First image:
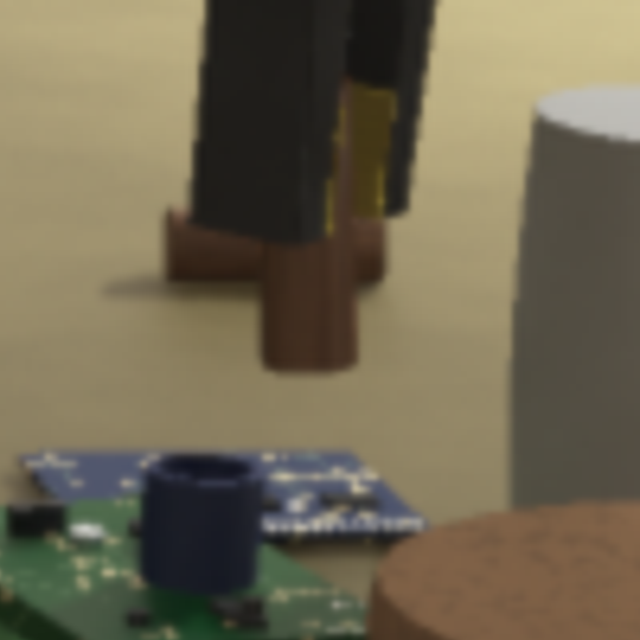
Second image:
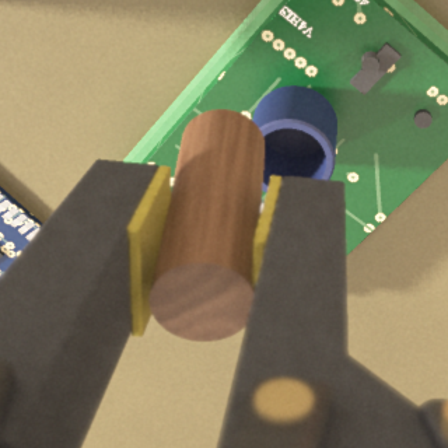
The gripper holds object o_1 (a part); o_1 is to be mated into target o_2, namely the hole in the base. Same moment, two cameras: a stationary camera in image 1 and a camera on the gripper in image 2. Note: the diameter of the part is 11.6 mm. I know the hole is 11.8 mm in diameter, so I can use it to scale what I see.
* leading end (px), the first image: (309, 362)
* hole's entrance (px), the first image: (205, 467)
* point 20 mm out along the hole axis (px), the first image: (215, 303)
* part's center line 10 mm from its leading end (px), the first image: (307, 281)
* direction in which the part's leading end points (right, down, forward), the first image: [0.05, 0.95, 0.32]
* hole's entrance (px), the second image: (289, 161)
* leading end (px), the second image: (223, 144)
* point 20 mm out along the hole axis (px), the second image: (279, 227)
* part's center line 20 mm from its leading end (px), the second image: (212, 228)
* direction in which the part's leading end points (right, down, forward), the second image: [-0.12, -0.55, 0.82]
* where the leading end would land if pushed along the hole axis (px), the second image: (234, 107)
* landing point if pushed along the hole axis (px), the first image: (302, 464)
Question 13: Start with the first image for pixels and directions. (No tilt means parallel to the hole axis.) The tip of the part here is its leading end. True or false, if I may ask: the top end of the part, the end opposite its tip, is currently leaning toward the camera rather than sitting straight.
True
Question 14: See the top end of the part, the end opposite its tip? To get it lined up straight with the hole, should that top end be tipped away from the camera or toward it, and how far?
Away from the camera, 2 degrees.
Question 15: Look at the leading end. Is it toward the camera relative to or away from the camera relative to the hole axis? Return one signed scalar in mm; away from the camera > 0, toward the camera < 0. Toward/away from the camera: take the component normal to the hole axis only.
4.2
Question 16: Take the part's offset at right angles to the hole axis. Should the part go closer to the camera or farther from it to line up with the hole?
Closer
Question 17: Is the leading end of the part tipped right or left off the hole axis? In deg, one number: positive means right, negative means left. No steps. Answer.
5
